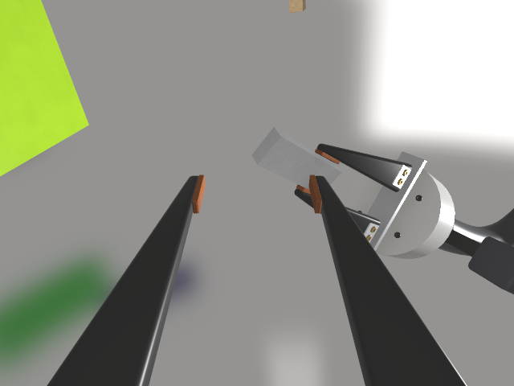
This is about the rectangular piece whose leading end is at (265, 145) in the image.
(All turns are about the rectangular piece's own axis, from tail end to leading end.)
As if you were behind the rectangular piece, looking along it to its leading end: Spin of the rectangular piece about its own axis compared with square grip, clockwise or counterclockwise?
counterclockwise
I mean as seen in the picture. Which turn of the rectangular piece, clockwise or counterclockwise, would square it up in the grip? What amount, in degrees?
counterclockwise, 18°
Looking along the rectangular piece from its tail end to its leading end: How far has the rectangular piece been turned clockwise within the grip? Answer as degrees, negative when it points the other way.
-18
